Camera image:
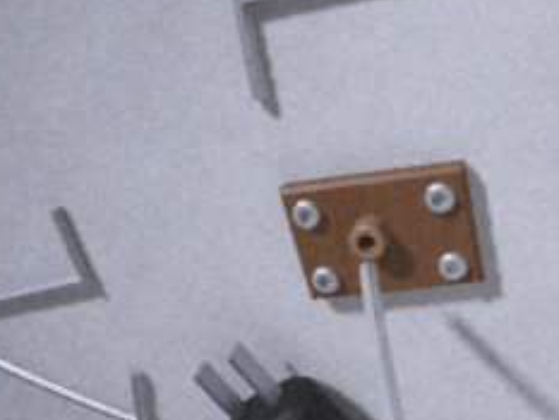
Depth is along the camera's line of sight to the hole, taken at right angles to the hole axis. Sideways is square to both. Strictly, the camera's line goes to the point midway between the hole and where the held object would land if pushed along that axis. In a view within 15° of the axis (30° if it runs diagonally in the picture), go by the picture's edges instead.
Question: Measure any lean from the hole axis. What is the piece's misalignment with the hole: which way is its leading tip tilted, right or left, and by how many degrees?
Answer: Left, 18 degrees
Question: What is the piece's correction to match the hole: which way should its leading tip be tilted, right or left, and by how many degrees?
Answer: Right, 18 degrees
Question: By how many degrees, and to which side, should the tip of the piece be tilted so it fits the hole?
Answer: 18° to the right
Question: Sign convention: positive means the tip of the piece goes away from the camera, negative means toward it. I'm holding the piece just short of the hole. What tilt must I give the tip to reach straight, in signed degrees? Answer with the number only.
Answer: 2
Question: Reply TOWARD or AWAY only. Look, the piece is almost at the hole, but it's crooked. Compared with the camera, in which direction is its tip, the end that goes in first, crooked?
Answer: TOWARD
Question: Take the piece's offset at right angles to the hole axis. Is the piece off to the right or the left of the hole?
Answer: It's off to the right.
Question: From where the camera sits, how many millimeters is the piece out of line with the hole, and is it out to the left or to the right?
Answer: 1.9 mm, to the right
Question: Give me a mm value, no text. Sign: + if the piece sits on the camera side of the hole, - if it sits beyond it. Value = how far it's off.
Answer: -2.8
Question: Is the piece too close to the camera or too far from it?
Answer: Too far
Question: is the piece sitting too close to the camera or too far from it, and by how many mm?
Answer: too far from the camera, 2.8 mm
